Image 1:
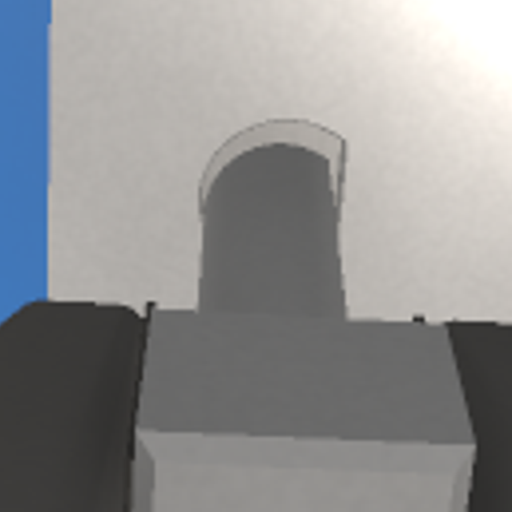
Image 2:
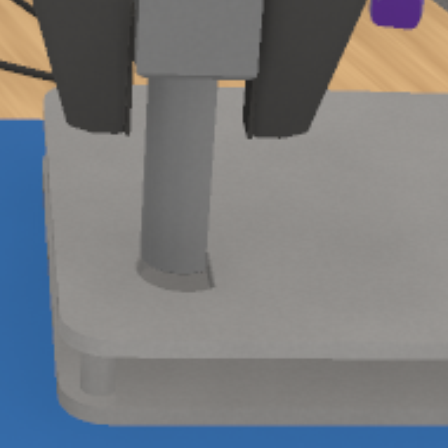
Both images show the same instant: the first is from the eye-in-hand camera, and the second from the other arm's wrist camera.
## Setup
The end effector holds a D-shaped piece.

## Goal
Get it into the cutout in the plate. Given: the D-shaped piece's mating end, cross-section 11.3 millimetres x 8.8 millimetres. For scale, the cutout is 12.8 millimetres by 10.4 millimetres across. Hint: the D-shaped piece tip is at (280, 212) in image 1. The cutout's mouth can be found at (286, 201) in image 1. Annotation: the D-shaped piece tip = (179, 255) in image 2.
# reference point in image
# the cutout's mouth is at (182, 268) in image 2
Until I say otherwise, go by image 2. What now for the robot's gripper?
It's lined up and straight, so push it straight in.
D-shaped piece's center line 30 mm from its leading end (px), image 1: (288, 430)
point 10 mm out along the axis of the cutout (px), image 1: (289, 259)
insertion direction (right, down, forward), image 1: [-0.08, -0.40, 0.91]
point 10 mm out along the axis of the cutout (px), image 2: (186, 205)
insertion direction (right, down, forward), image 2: [-0.10, 0.81, 0.58]
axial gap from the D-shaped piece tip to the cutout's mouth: 2.1 mm
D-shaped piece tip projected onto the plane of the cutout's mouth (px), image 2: (178, 267)
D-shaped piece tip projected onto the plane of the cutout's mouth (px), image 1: (279, 201)
